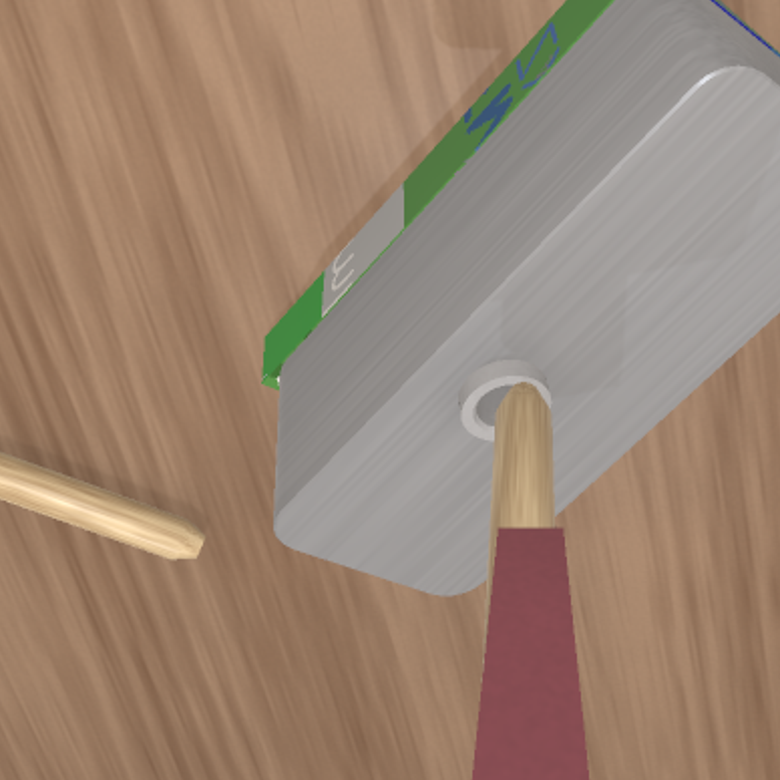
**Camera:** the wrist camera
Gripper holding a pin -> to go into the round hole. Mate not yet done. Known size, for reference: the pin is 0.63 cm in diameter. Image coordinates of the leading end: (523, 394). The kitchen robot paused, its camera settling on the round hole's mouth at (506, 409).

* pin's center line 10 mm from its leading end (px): (523, 459)
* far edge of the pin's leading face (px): (526, 407)
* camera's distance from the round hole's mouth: 11.9 cm
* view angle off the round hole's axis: 50 degrees
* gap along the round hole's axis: 3.1 mm
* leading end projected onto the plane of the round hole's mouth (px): (518, 374)
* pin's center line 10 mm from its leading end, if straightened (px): (541, 469)
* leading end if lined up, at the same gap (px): (511, 430)

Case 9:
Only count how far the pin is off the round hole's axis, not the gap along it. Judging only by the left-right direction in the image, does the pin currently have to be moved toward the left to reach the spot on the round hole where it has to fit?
Yes

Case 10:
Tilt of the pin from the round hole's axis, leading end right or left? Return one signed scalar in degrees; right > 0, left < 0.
10

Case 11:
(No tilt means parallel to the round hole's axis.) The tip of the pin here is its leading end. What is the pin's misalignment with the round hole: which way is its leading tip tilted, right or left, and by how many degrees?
Right, 10 degrees

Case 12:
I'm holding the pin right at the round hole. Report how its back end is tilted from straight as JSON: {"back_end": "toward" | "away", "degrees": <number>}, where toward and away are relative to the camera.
{"back_end": "toward", "degrees": 11}

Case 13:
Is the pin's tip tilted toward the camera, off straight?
No.

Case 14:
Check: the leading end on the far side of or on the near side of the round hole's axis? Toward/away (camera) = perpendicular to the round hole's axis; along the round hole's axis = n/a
near side

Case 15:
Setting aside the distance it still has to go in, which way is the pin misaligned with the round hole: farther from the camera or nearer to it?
Nearer
